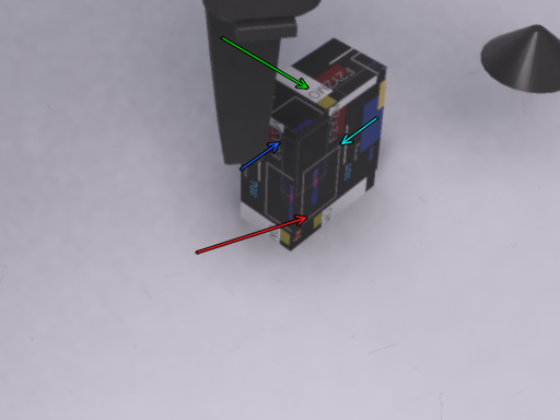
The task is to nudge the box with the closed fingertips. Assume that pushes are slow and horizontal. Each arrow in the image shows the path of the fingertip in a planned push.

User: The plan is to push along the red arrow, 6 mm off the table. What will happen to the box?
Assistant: It slides, and turns counterclockwise by about 25° (seen from above).
